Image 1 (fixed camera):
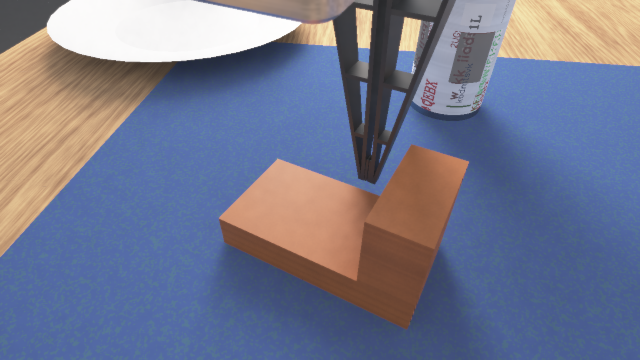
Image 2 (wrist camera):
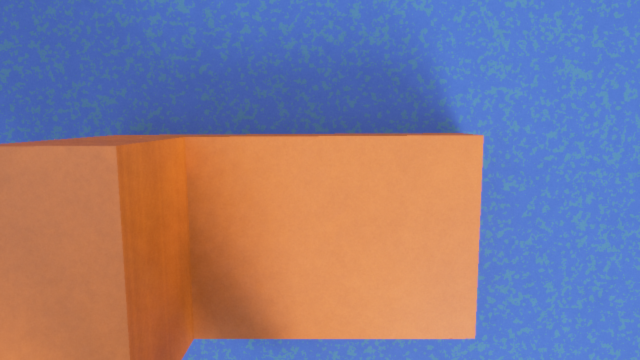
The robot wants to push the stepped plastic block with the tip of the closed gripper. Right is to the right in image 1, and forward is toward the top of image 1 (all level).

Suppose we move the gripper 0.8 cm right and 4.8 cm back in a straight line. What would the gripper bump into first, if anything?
The stepped plastic block
